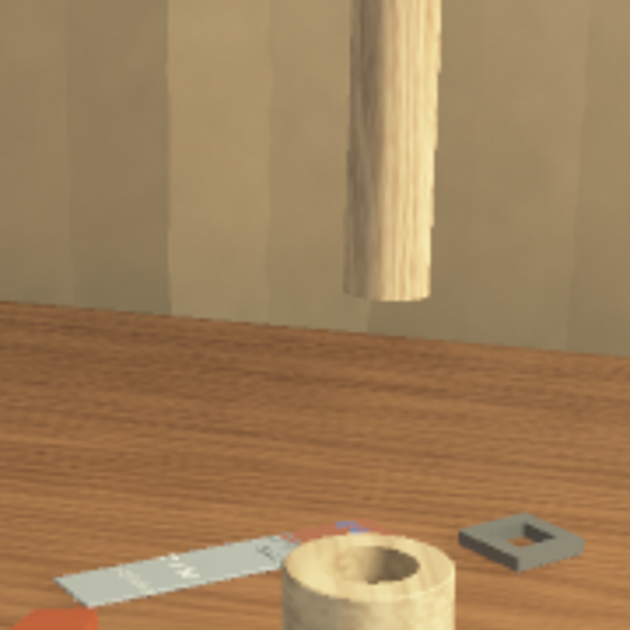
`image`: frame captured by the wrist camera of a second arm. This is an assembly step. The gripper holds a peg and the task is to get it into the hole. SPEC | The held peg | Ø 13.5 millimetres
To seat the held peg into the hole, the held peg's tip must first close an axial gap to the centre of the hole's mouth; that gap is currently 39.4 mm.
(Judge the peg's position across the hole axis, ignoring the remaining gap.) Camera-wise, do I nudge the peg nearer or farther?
nearer
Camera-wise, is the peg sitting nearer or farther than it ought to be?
farther
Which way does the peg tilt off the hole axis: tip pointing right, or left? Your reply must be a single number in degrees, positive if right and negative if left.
0
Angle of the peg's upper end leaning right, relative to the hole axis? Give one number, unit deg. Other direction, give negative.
0
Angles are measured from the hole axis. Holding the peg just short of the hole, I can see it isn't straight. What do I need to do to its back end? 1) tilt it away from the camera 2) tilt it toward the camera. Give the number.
2
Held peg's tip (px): [385, 292]
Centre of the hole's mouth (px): [369, 564]
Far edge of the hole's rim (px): [370, 545]
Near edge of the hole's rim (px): [368, 583]
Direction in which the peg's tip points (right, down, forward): [-0.06, 0.95, 0.32]
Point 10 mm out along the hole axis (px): [371, 504]
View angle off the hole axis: 68°
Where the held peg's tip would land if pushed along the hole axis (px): [377, 524]
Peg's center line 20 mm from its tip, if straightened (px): [389, 165]
